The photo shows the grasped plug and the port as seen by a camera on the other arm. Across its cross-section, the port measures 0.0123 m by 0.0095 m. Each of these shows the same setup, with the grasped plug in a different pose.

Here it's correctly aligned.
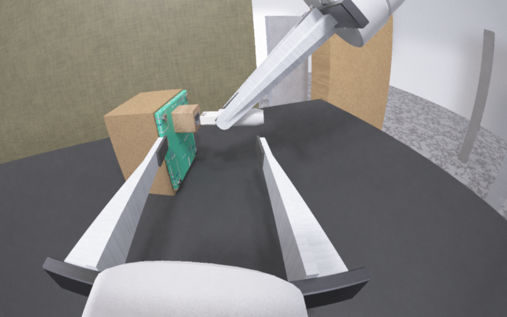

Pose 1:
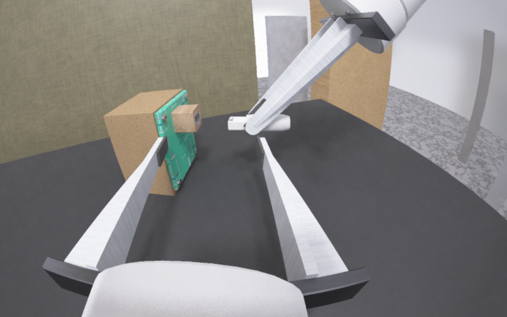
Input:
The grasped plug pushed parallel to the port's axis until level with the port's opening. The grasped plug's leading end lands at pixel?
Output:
[200, 123]

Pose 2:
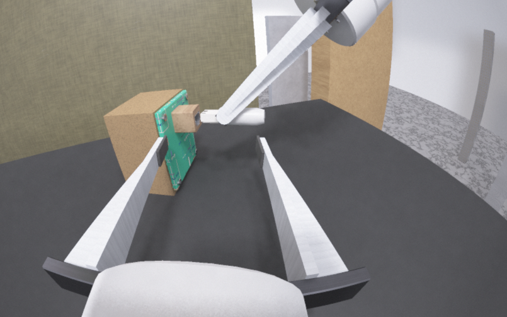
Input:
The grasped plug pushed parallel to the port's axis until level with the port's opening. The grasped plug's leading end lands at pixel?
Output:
[197, 115]

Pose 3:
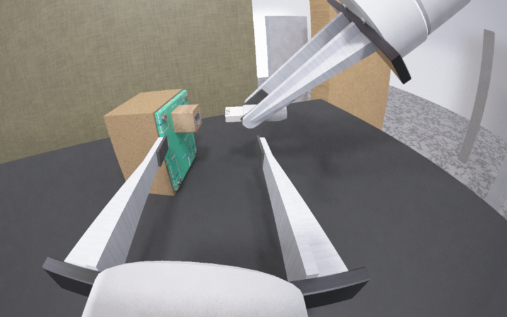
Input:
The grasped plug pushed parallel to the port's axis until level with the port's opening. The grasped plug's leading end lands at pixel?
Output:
[199, 115]

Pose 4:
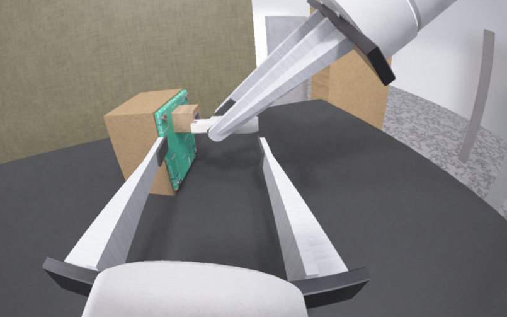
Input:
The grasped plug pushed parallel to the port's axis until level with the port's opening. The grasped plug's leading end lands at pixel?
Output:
[192, 126]

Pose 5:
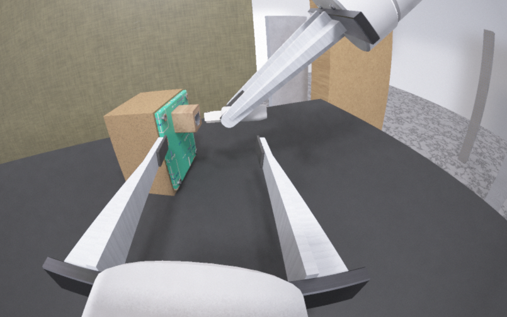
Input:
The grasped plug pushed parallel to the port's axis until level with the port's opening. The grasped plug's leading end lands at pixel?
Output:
[198, 116]
